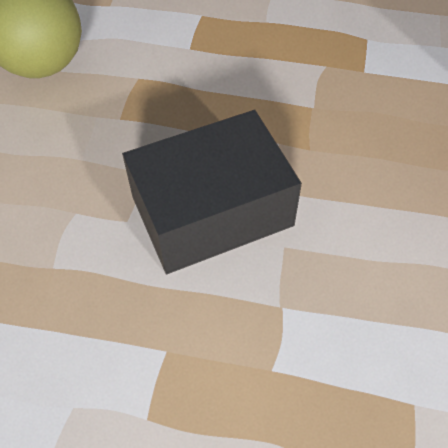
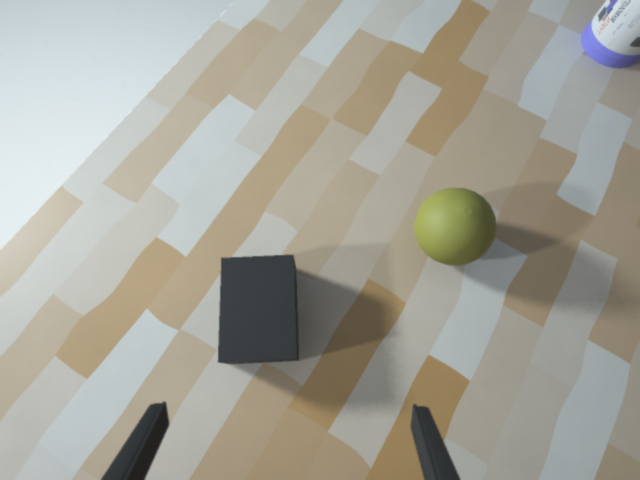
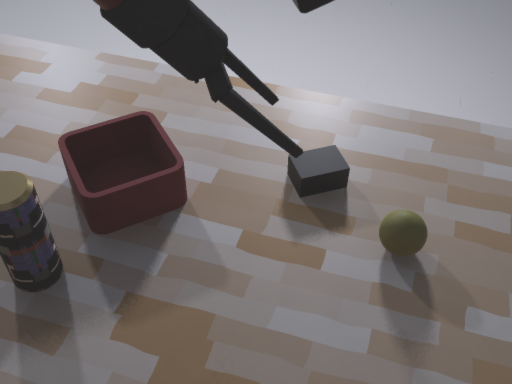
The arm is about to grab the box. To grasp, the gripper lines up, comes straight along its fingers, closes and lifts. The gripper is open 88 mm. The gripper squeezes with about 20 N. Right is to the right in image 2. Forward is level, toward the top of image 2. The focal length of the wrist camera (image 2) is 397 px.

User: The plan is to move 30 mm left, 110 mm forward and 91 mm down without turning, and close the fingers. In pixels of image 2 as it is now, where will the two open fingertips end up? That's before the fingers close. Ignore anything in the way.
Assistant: [192, 223] and [323, 225]

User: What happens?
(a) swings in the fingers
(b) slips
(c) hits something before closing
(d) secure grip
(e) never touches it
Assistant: e

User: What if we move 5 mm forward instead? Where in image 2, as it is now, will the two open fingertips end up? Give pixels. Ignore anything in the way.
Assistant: [169, 398] and [410, 401]

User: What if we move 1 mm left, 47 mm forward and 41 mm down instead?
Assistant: [206, 303] and [383, 305]

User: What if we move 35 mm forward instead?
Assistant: [179, 315] and [404, 317]

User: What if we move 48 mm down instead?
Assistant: [204, 404] and [388, 406]

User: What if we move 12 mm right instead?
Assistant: [202, 412] and [445, 415]

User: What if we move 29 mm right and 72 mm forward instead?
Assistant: [258, 227] and [467, 229]

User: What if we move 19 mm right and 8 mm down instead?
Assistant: [224, 411] and [455, 413]

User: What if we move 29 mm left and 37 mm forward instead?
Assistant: [106, 311] and [330, 313]
